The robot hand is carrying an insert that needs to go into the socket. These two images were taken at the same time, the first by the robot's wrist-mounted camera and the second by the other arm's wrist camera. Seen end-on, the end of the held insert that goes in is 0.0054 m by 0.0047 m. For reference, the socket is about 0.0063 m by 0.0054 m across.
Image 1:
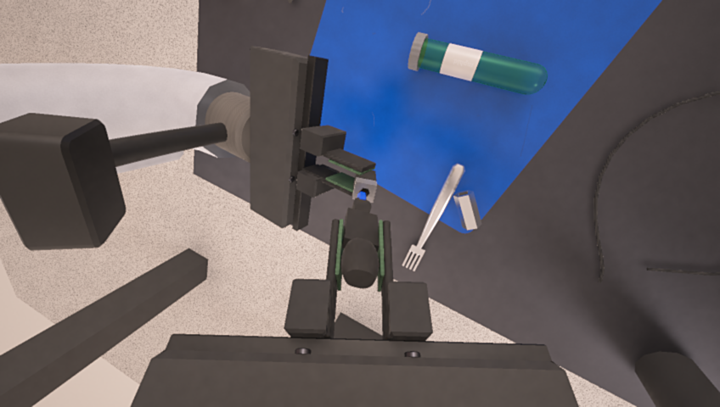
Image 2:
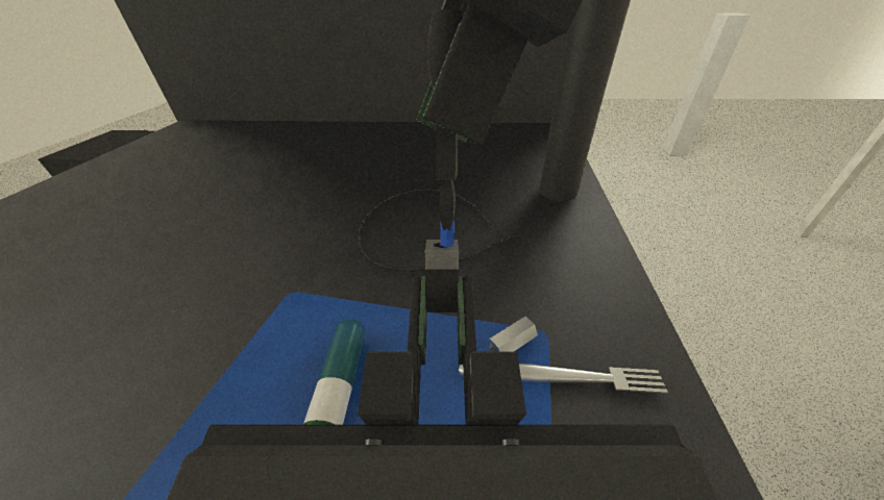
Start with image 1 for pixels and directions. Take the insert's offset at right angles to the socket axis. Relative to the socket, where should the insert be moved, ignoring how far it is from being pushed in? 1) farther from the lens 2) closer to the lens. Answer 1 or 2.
2
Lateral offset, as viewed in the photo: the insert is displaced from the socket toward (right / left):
Left
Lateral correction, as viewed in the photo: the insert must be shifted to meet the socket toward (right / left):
Right
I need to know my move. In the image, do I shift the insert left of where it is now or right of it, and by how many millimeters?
Right of it, 1.6 mm
